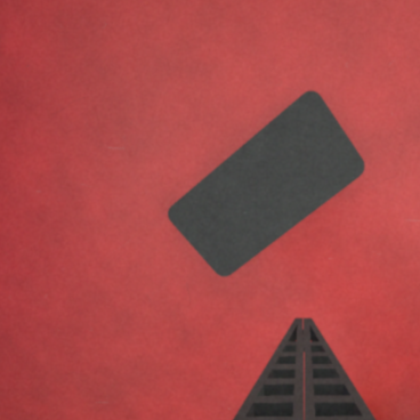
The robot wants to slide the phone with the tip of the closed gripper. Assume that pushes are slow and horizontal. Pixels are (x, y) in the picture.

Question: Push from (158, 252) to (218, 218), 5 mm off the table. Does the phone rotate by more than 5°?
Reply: No.
